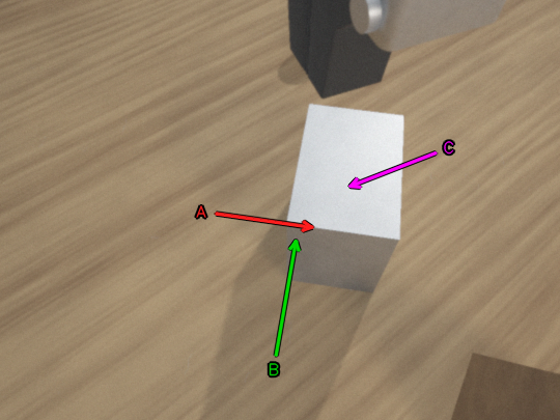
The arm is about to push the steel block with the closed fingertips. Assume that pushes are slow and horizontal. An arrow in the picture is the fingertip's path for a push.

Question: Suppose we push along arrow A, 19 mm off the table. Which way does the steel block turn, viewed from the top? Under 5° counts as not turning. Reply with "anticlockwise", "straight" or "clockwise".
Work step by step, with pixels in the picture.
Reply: The push goes from (216, 213) to (311, 227).
In the picture, it goes mostly right.
The center of mass is at (342, 201). Projected to the push's height, it's at (339, 214).
The push's line passes below the center of mass.
Pushing right, below the center of mass, turns it counterclockwise.
Answer: anticlockwise
